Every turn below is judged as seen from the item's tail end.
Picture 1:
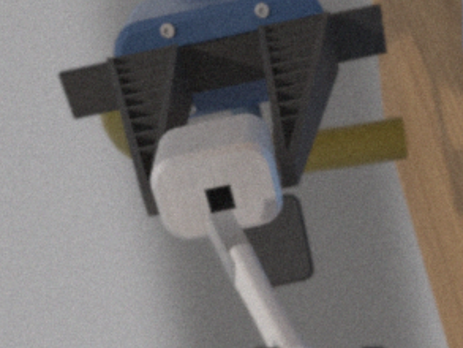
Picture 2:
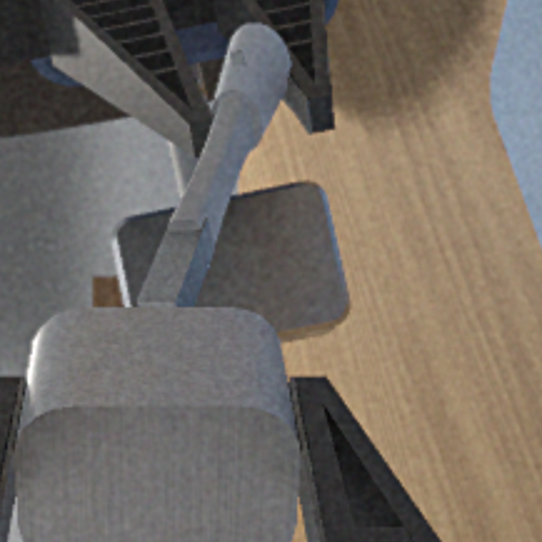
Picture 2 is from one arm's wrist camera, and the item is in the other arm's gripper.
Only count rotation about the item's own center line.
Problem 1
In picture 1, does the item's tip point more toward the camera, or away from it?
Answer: away
